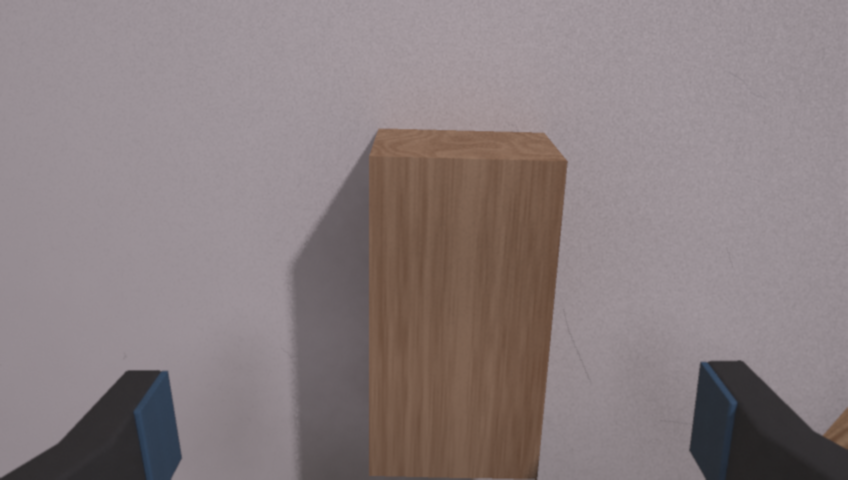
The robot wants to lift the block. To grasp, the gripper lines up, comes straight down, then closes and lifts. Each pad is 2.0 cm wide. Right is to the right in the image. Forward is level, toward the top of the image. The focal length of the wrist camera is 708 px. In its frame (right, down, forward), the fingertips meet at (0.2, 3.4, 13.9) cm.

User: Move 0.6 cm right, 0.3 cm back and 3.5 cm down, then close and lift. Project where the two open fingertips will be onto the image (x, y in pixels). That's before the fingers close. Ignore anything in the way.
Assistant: (247, 346) and (664, 339)

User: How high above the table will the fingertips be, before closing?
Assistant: 2.9 cm

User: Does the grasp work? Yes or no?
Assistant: Yes
